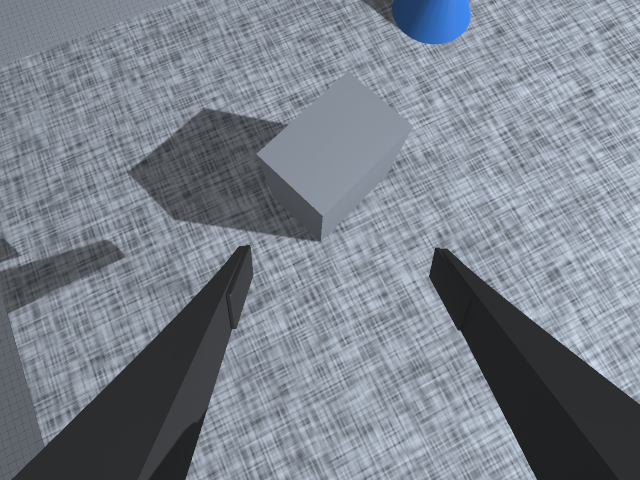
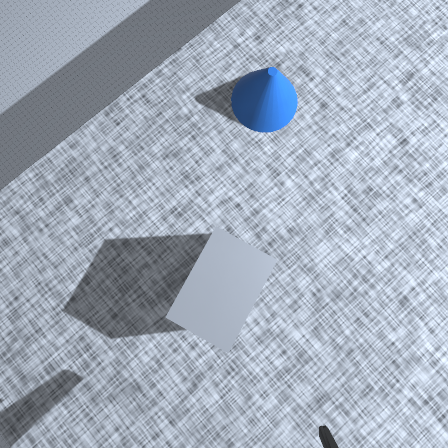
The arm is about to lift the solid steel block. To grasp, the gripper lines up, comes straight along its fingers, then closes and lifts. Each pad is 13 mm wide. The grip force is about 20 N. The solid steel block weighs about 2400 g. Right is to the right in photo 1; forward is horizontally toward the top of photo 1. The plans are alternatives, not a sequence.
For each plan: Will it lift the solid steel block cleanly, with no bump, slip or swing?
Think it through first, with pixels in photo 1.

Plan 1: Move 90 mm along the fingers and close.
Open fingertips: (278, 184) and (386, 186)
Their height above the table: 56 mm
Way in: a finger hits the solid steel block at (276, 177).
Answer: No.

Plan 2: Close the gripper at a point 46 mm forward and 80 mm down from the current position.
Open fingertips: (279, 207) and (383, 209)
Their height above the table: 45 mm
Way in: clear.
The fingers overlap it by 28 mm from their tips.
They meet a corner or a slope.
That's too steep for friction to hold.
Answer: No.
